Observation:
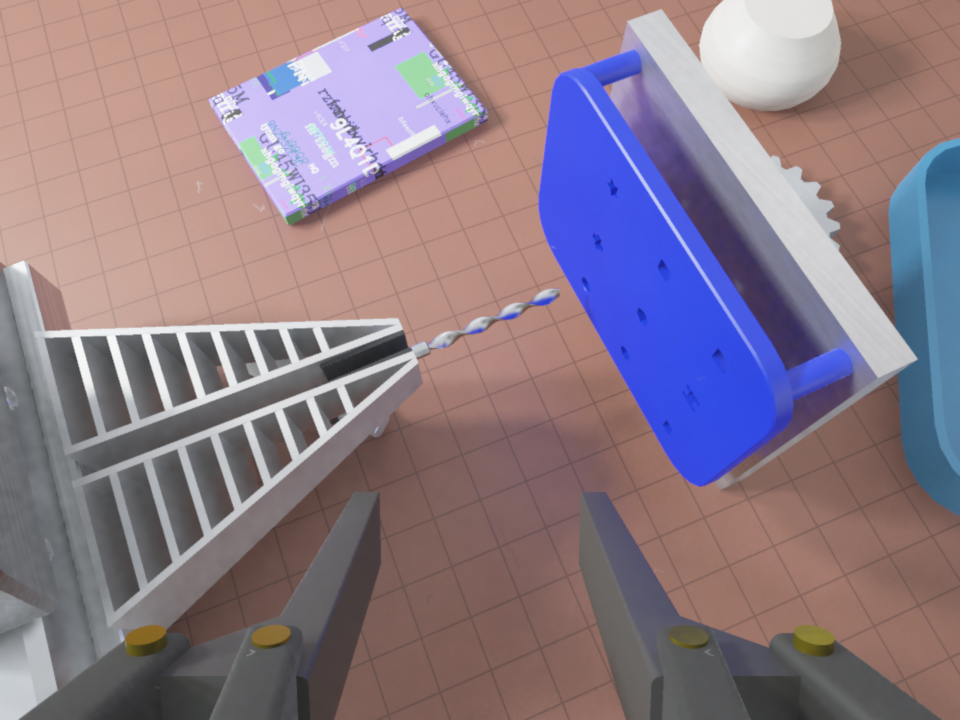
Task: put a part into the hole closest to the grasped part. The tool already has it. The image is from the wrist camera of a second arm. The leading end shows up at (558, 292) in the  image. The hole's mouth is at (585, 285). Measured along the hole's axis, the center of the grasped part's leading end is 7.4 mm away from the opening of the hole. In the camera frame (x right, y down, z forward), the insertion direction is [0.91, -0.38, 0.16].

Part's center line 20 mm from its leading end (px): (486, 322)
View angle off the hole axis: 71.3°
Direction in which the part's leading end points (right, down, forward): [0.91, -0.39, 0.14]
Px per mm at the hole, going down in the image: 4.0
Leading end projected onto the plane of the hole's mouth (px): (584, 281)
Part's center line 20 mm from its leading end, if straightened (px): (486, 322)
